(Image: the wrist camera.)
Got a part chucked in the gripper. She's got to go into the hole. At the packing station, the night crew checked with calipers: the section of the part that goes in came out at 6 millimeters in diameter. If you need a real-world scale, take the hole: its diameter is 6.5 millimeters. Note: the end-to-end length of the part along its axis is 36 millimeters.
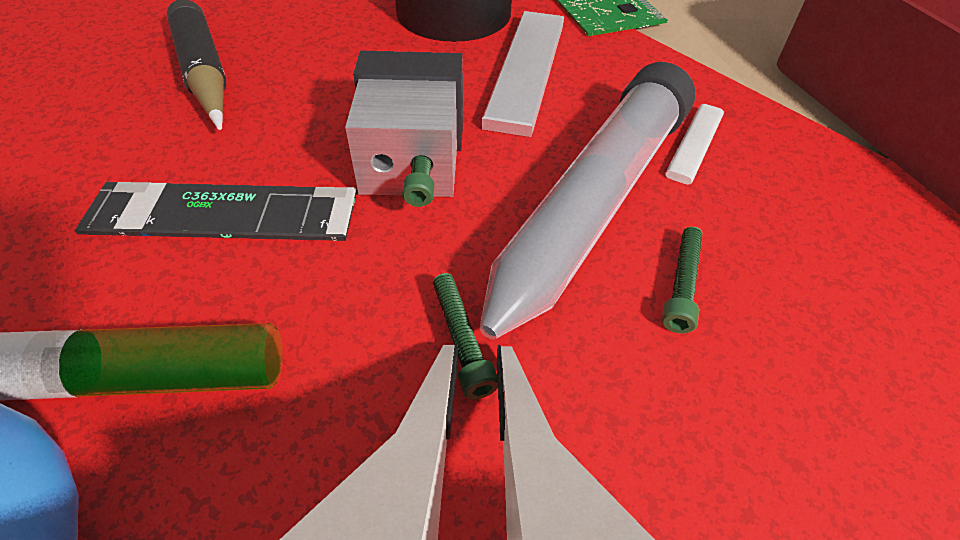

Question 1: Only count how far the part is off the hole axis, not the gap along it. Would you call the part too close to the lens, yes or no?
No

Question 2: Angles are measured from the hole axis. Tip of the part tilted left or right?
Left

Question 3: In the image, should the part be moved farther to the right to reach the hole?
No

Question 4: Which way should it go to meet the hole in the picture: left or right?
Left

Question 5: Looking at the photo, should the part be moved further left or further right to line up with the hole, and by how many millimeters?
Further left, 22.1 mm
